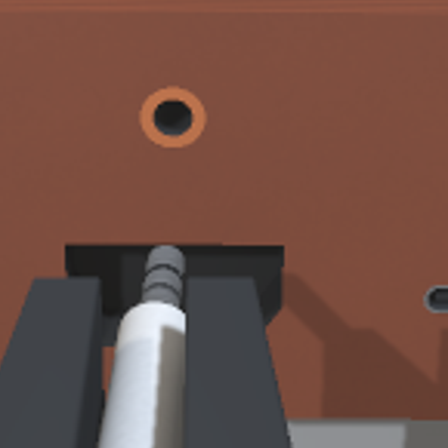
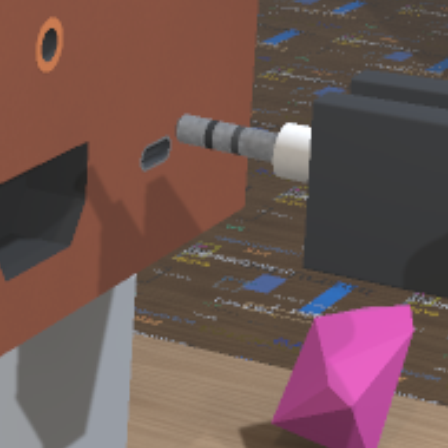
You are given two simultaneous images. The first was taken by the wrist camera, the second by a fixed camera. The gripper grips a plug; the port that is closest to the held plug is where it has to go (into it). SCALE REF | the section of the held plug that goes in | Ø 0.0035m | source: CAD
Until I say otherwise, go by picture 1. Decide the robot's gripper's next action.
Move the plug 0.7 mm left and 7.4 mm closer to the camera. Then slide it straight in.
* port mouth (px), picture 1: (172, 117)
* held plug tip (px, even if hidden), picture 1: (166, 258)
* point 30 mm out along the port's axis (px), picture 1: (160, 244)
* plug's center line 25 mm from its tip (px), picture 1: (146, 405)
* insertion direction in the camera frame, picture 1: [0.02, -0.43, 0.90]
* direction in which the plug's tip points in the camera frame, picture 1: [0.04, -0.44, 0.90]
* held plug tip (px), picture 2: (179, 127)
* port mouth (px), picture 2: (49, 45)
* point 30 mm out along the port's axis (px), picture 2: (271, 83)
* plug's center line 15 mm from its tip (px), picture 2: (292, 151)
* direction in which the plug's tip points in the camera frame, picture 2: [-0.89, -0.18, 0.42]
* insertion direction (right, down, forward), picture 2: [-0.90, -0.15, 0.40]
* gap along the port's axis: 18.4 mm
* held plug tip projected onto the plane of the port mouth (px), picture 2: (46, 103)
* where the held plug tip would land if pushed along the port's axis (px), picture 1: (173, 181)
